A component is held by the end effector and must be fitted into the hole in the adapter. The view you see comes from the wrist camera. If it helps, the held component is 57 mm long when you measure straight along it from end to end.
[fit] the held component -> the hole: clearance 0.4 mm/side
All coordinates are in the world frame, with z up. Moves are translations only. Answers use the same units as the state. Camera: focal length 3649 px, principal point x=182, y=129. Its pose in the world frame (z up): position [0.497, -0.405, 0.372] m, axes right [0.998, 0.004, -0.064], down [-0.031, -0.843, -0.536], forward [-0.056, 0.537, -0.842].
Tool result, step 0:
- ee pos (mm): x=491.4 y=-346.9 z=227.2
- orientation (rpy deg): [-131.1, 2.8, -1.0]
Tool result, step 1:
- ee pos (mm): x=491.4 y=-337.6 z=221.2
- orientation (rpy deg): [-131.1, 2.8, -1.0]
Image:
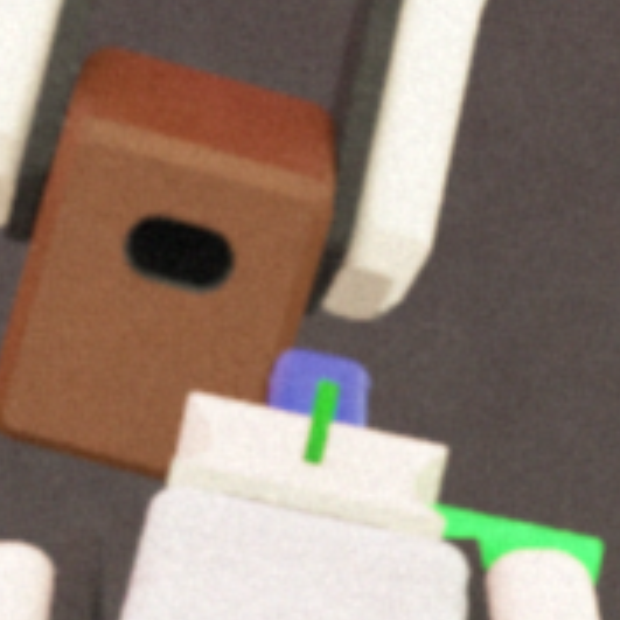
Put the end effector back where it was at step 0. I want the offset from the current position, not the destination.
x=0.0 y=-9.3 z=6.0
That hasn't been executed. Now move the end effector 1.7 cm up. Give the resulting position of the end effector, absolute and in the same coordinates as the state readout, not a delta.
x=491.4 y=-337.6 z=238.2
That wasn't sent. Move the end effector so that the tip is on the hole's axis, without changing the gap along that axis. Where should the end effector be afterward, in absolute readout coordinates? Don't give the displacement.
x=483.2 y=-335.8 z=223.2
